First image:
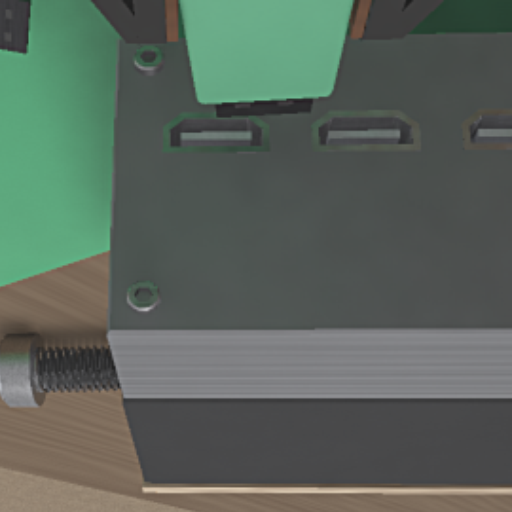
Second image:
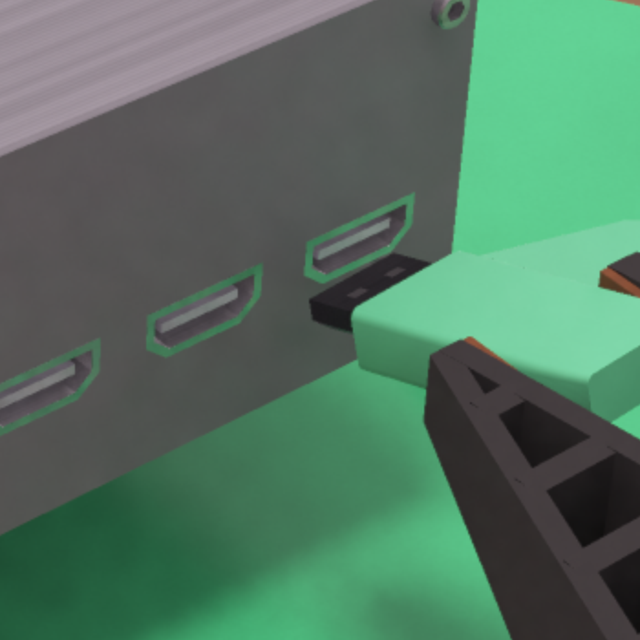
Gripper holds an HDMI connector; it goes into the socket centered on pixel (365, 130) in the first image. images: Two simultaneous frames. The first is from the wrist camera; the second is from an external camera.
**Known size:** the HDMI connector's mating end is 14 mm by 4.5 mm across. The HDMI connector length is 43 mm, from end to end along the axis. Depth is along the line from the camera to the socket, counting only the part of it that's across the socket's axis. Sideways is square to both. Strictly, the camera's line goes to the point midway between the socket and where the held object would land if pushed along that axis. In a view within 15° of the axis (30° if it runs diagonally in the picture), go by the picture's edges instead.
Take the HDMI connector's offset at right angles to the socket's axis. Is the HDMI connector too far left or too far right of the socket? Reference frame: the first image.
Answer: left
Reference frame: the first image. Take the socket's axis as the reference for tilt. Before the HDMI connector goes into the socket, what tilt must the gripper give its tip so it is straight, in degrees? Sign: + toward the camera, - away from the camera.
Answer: +18°
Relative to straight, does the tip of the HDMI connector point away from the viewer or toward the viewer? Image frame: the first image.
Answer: away
